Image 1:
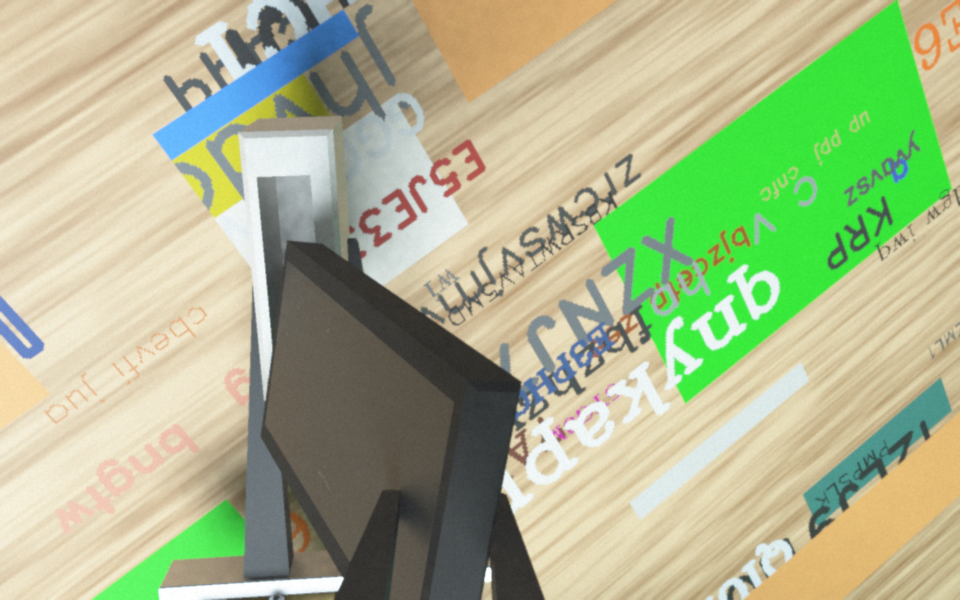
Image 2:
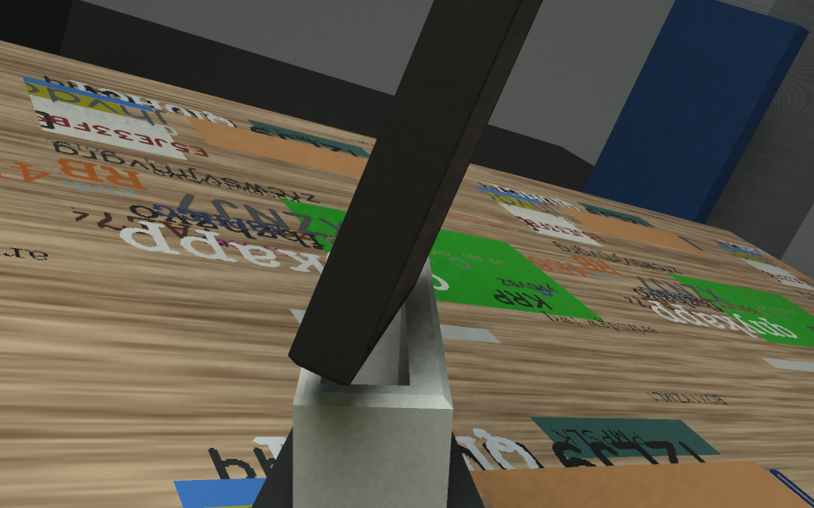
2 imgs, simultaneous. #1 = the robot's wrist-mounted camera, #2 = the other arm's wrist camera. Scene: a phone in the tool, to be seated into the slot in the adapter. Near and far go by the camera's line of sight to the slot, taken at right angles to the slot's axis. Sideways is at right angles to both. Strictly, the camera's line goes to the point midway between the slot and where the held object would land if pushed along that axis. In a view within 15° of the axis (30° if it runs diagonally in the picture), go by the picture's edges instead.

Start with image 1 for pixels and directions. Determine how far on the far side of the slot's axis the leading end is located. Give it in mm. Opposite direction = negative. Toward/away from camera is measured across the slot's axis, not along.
15

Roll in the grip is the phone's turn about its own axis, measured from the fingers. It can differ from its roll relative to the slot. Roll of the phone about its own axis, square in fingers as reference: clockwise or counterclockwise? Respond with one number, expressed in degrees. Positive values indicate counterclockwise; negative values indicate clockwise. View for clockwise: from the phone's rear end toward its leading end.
-8.2

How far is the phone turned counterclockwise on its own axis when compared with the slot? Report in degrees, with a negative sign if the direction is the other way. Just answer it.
-12.5

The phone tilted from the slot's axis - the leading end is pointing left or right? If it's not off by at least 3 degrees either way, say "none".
Left

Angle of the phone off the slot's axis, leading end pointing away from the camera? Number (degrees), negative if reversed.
9.5

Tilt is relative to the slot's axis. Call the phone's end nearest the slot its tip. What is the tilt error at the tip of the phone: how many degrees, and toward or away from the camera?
9.5° away from the camera
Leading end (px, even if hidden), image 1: (289, 339)
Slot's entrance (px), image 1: (292, 284)
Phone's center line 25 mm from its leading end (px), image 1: (312, 365)
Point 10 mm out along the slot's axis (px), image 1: (288, 293)
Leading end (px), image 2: (360, 321)
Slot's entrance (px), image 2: (369, 313)
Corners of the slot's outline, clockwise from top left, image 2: (340, 262), (403, 264), (410, 385), (320, 383)
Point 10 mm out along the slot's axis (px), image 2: (370, 267)
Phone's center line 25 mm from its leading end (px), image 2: (412, 201)
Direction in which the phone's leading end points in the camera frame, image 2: [-0.39, 0.88, 0.26]
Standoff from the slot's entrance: 5 mm
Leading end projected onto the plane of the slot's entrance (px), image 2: (359, 343)
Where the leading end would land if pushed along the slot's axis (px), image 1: (291, 334)

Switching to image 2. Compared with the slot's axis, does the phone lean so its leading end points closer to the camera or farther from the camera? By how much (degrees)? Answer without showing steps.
0.4 degrees closer

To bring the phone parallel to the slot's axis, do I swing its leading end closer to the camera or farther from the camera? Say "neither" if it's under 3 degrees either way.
neither
